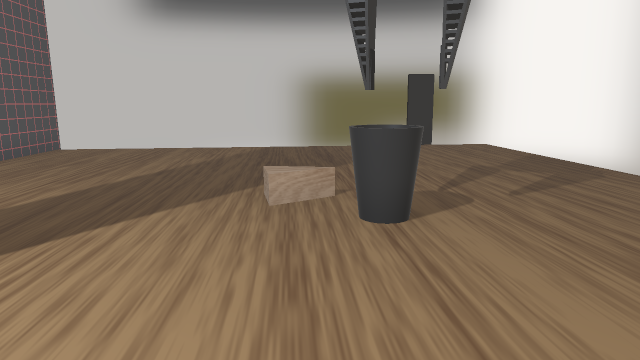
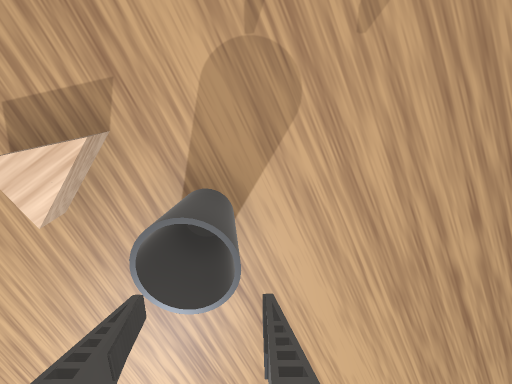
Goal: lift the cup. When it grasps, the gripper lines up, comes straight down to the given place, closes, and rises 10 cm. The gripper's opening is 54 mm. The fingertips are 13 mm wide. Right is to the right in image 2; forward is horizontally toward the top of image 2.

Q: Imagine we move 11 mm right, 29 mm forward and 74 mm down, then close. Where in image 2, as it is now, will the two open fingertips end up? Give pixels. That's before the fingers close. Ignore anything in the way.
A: [196, 194] and [277, 193]

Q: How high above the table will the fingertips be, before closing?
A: 34 mm

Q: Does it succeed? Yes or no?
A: No

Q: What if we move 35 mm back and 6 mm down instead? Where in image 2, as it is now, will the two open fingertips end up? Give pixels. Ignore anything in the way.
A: [157, 355] and [261, 354]

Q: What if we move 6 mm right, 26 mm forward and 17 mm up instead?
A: [136, 280] and [279, 279]

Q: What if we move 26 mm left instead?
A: [87, 306] and [205, 305]

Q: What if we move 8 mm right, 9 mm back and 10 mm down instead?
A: [170, 307] and [277, 306]

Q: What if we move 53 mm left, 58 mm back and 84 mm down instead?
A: [124, 294] and [192, 293]

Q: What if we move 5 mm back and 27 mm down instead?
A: [163, 279] and [261, 278]

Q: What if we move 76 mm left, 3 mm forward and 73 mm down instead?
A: [70, 230] and [149, 229]

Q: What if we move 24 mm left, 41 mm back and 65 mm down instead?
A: [150, 291] and [226, 291]
